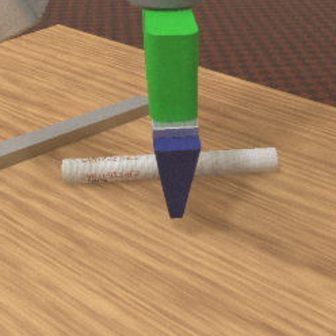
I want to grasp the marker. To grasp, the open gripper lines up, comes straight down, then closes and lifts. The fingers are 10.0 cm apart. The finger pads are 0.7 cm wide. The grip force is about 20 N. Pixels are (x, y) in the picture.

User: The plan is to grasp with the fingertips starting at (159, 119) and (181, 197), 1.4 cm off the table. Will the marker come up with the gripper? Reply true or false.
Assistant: false
